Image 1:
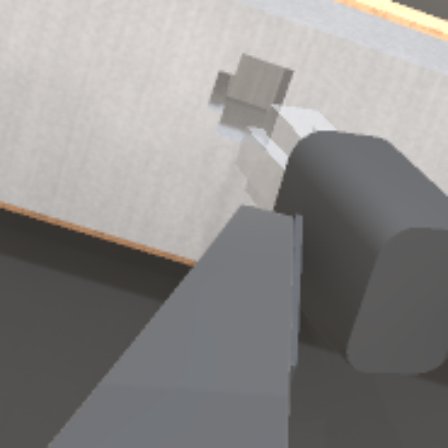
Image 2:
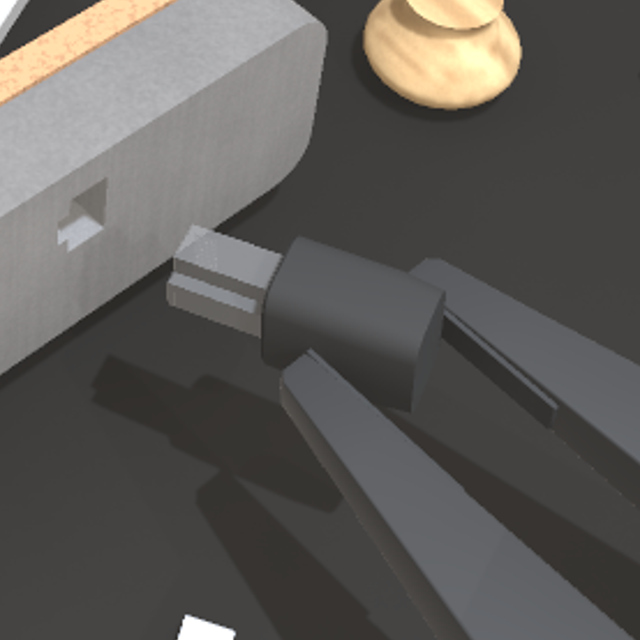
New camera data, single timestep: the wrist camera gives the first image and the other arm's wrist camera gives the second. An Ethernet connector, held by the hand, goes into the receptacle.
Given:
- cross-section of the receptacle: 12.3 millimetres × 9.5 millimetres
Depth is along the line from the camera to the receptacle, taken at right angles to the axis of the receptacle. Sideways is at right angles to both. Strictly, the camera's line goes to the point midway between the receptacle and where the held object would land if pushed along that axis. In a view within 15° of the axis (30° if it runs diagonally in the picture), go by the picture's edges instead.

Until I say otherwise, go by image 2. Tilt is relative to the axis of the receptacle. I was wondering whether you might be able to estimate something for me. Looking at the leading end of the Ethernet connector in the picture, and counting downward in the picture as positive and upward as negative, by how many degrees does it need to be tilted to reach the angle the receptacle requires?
-22.6°

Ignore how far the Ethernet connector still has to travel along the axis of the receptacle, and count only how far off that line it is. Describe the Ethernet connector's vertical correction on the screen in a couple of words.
Move it down

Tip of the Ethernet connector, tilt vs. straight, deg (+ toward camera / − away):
7.4°
